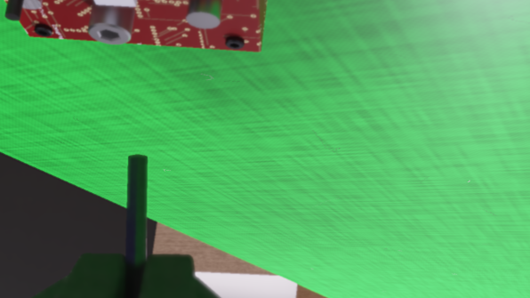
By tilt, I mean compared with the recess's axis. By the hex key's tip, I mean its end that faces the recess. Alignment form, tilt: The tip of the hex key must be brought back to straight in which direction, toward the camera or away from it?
The tip must be brought back 2° toward the camera.

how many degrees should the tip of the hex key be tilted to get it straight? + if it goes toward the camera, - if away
+2°

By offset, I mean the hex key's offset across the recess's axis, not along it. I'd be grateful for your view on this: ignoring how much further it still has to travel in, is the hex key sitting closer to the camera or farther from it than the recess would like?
closer

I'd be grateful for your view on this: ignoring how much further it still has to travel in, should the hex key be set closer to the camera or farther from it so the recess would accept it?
farther

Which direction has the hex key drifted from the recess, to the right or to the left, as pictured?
It has drifted to the right.

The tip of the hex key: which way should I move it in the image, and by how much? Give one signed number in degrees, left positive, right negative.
-7°

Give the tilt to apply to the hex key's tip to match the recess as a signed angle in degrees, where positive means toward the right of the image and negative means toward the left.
+7°
